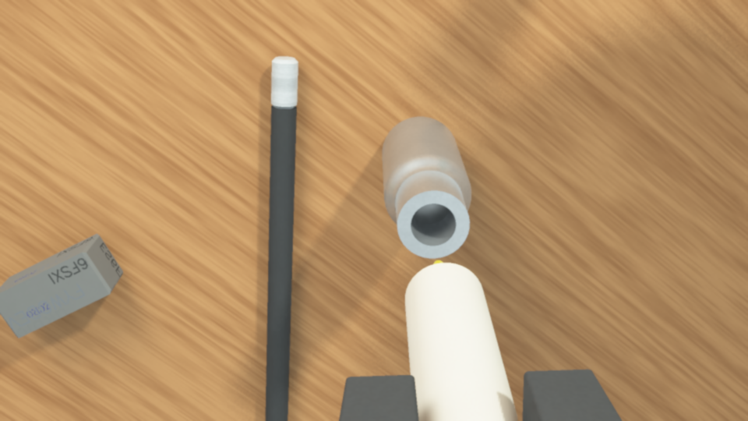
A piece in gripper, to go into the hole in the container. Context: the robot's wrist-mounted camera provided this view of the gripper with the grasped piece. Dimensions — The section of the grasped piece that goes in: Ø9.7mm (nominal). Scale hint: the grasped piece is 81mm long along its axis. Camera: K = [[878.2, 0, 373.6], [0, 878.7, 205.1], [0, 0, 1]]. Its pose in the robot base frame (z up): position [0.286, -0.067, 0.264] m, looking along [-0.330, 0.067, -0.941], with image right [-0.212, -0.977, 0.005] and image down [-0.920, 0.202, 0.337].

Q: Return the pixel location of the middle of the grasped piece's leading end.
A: (438, 264)
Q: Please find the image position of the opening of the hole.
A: (433, 224)
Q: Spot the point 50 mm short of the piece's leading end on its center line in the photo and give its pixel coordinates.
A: (461, 395)
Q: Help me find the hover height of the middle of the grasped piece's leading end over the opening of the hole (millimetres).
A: 34 mm
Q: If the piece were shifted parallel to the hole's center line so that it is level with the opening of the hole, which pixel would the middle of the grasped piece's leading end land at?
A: (428, 208)
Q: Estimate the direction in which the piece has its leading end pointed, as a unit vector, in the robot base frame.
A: [0.00, 0.00, -1.00]
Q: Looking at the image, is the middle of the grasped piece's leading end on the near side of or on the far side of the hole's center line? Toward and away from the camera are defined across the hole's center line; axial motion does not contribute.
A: Near side
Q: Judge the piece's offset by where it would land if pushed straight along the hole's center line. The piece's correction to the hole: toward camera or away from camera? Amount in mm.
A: Away from camera, 5 mm.
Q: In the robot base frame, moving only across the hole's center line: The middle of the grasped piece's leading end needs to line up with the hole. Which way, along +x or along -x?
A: -x
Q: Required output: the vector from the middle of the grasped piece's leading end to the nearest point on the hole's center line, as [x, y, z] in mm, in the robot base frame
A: [-4.6, -0.4, 0.0]
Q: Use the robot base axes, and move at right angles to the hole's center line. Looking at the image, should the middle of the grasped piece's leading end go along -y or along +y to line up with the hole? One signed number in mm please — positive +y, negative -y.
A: 0
